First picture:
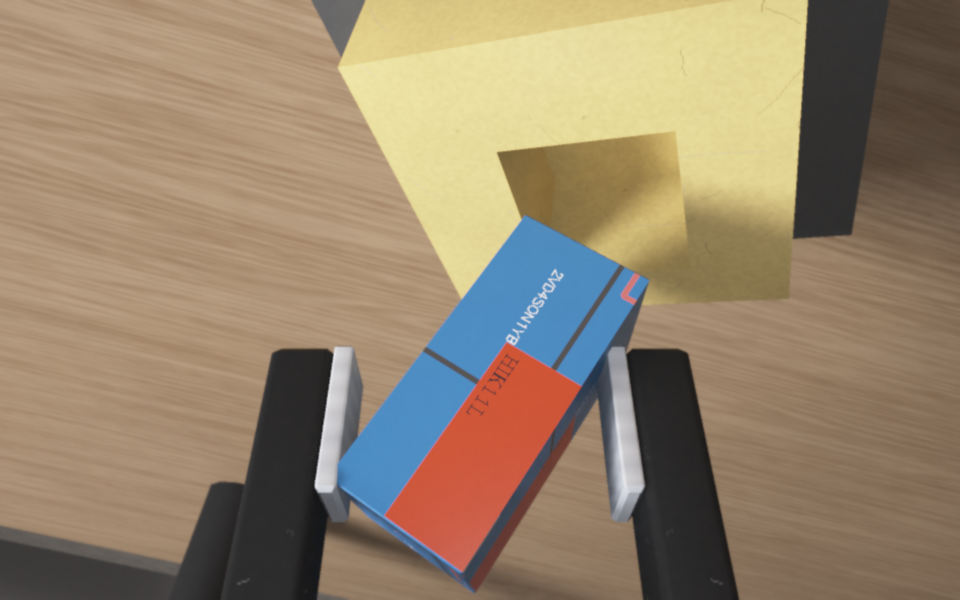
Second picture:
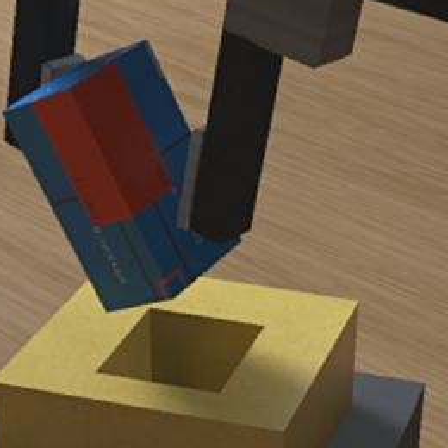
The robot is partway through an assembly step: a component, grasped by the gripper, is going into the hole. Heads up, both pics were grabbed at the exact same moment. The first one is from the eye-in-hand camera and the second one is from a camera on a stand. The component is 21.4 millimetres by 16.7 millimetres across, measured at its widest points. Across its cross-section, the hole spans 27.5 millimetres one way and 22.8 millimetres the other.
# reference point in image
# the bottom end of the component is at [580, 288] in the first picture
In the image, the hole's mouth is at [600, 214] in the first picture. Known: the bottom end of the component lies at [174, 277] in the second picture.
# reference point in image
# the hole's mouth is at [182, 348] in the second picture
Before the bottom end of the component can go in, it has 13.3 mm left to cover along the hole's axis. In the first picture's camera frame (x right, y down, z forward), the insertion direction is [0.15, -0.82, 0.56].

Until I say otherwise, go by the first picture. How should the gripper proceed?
Tilt the component's rear end 25.8° right and 6.9° towards the camera, pivoting on its tip. Turn it 16.8° counterclockwise, as seen from its rear end. Then guide it straight in.

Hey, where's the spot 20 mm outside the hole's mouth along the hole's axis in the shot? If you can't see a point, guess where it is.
[590, 334]

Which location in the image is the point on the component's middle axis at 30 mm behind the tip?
[448, 481]

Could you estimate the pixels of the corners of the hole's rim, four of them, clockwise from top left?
[496, 151], [675, 130], [690, 269], [543, 277]

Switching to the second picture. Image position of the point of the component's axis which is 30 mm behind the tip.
[96, 119]

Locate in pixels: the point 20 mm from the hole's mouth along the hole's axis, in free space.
[182, 244]

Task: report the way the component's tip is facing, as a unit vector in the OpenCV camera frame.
[0.40, 0.82, 0.40]

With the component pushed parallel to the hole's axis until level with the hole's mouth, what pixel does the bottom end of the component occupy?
[175, 345]

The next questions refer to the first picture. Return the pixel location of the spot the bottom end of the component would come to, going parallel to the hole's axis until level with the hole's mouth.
[587, 212]
